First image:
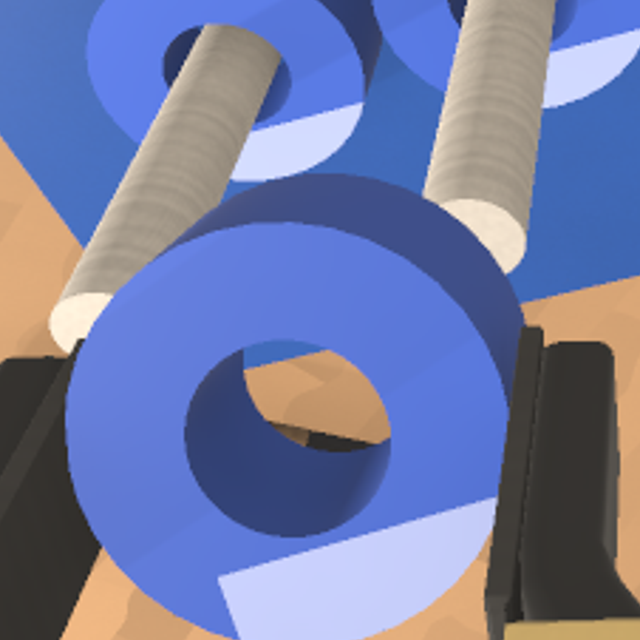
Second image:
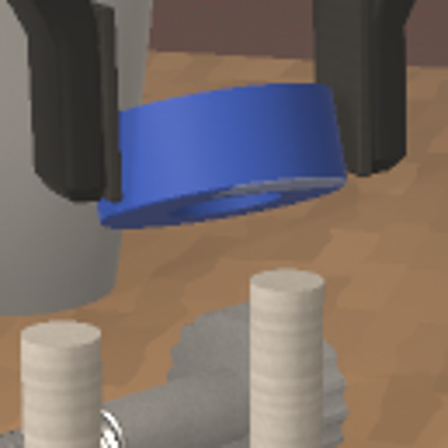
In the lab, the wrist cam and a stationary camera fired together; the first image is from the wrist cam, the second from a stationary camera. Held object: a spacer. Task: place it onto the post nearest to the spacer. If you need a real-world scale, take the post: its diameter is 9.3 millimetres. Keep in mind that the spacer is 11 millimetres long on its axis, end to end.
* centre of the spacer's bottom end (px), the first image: [334, 365]
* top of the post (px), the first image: [469, 241]
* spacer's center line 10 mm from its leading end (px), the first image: [294, 429]
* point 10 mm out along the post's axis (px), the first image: [453, 334]
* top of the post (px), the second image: [287, 280]
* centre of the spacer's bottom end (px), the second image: [224, 205]
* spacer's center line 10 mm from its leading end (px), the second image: [210, 123]
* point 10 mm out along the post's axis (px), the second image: [287, 203]
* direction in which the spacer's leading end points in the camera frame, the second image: [0.17, 0.98, -0.02]
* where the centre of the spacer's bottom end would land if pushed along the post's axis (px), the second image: [224, 292]
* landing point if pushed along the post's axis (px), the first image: [363, 260]

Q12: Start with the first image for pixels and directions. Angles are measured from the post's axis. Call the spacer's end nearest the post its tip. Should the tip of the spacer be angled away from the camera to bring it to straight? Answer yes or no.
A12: no

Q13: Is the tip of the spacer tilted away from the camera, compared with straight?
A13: Yes

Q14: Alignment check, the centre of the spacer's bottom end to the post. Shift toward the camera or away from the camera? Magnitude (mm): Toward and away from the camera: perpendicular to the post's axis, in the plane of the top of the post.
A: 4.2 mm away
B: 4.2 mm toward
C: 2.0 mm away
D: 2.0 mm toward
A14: B

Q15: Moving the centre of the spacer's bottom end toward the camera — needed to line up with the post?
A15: yes
